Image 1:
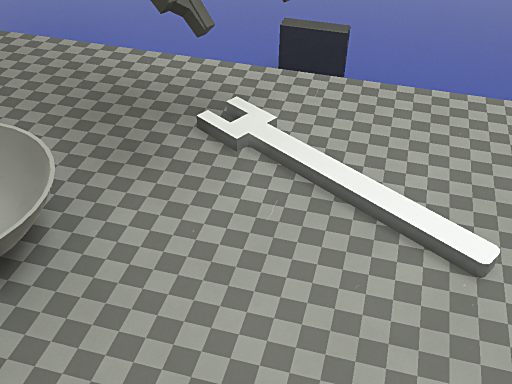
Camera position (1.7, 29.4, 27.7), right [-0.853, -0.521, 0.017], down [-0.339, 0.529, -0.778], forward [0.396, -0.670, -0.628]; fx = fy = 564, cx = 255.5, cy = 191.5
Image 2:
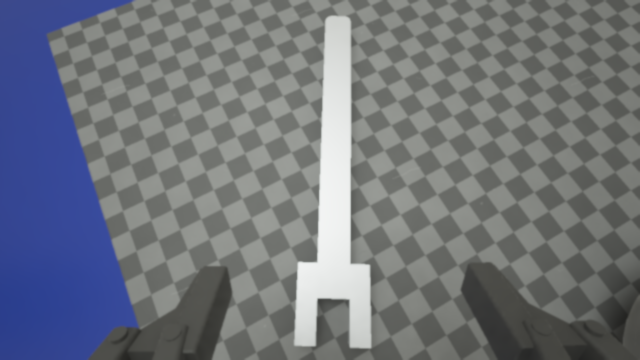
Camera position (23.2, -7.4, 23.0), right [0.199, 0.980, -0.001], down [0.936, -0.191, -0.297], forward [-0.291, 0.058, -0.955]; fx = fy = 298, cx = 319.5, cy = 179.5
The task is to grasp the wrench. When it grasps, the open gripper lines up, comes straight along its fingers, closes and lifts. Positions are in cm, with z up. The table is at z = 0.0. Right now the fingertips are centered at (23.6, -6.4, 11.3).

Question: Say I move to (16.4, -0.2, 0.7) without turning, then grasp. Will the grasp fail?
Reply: Yes

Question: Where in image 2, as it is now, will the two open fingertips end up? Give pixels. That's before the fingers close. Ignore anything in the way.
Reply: (336, 166) and (445, 164)

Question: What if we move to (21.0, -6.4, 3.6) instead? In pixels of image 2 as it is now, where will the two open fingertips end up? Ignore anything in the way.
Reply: (260, 234) and (394, 232)

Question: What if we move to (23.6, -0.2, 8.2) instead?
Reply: (377, 251) and (556, 248)
